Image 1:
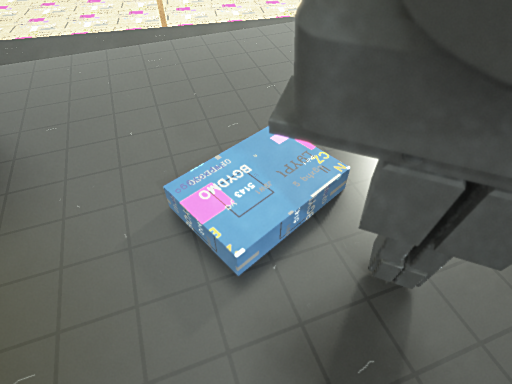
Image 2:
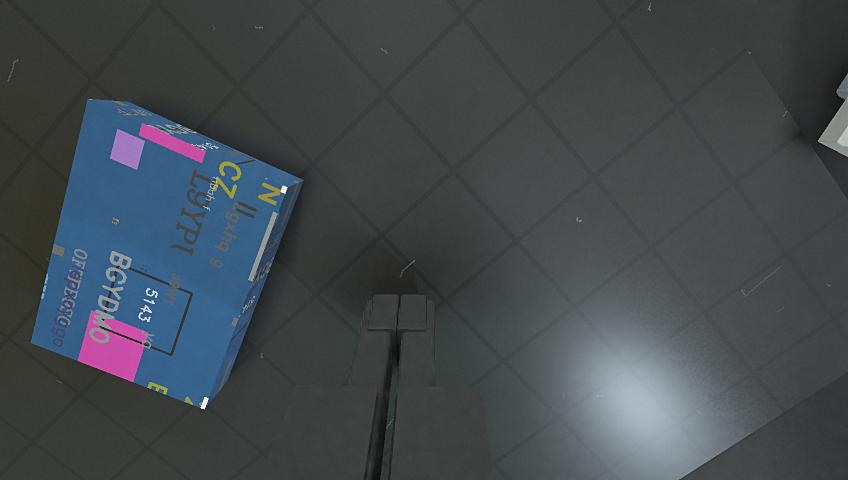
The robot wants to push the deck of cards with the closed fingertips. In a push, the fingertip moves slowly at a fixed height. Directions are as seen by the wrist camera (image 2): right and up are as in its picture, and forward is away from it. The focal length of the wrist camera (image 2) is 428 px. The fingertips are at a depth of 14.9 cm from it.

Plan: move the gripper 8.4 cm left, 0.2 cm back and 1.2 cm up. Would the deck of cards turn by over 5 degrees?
Yes.

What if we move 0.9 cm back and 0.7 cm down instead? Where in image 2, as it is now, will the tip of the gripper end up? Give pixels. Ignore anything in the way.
(399, 342)

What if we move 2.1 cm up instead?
(401, 257)

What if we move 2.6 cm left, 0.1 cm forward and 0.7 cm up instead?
(325, 297)

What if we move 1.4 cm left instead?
(361, 317)
